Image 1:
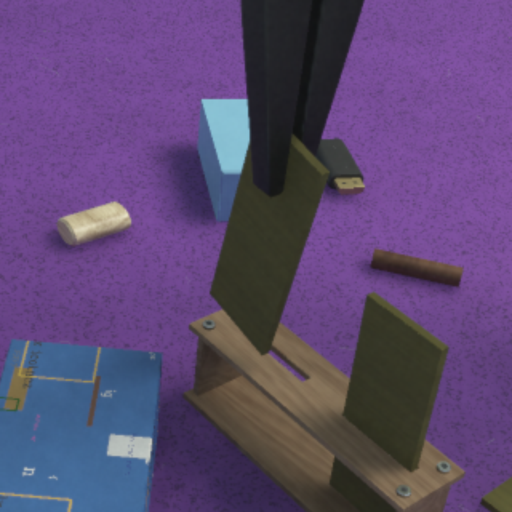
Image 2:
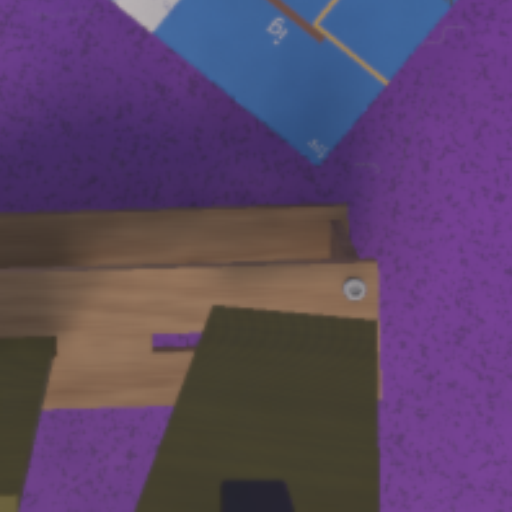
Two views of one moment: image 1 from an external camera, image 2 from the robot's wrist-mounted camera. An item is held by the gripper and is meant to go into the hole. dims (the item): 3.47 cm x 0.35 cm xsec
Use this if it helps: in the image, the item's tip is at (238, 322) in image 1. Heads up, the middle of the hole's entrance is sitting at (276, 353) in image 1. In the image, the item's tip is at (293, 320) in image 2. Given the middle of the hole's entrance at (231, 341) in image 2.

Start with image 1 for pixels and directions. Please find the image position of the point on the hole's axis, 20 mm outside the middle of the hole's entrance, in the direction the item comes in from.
(282, 313)

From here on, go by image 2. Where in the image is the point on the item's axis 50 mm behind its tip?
(270, 450)

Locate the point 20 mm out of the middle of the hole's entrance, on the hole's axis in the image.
(238, 388)

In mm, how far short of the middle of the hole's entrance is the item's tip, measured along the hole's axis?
11 mm

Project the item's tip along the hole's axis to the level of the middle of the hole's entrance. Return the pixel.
(287, 297)

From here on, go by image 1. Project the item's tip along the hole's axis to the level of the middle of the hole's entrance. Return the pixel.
(236, 344)

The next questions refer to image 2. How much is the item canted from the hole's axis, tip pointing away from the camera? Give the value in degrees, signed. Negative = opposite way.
4

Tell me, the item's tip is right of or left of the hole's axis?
right

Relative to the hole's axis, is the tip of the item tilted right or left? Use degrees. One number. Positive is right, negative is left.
11

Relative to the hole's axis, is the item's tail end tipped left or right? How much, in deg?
left, 11°

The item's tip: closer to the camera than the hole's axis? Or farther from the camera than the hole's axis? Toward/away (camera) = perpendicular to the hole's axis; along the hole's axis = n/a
closer

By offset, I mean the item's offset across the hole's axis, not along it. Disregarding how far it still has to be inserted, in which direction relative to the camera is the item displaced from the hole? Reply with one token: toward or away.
toward
